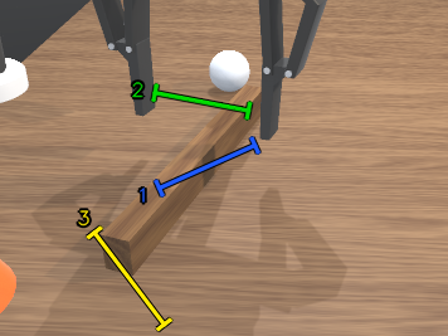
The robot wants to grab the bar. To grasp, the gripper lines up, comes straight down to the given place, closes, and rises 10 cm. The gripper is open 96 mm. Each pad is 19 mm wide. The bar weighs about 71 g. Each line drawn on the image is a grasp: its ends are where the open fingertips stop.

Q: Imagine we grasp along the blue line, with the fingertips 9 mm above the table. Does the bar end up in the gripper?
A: No.
